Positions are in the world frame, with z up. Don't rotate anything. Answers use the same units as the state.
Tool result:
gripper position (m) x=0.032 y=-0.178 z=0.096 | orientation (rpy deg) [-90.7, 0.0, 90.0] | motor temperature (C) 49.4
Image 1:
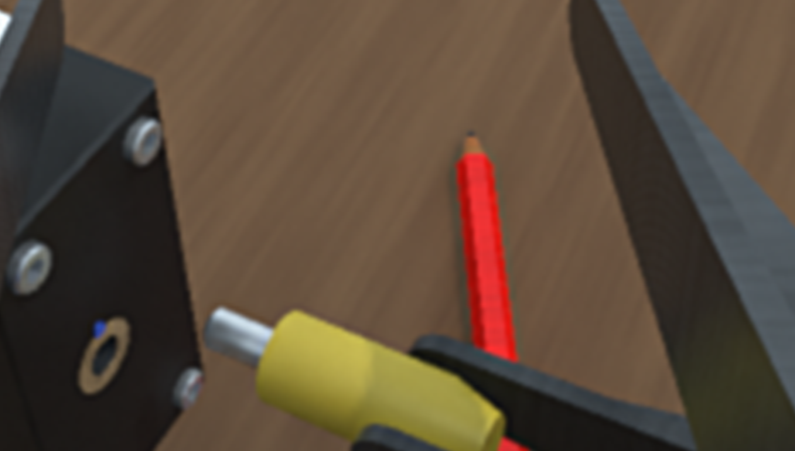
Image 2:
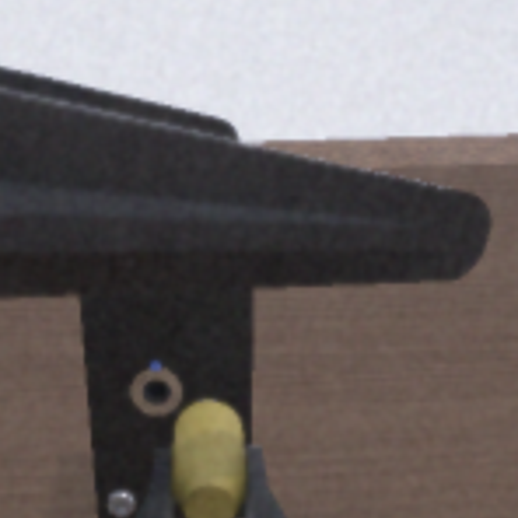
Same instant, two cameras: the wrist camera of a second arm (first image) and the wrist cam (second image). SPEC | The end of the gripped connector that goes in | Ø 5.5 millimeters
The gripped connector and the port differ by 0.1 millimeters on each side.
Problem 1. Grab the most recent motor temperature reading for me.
49.4 C
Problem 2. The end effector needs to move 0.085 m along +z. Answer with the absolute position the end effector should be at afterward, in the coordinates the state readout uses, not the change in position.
x=0.032 y=-0.178 z=0.181
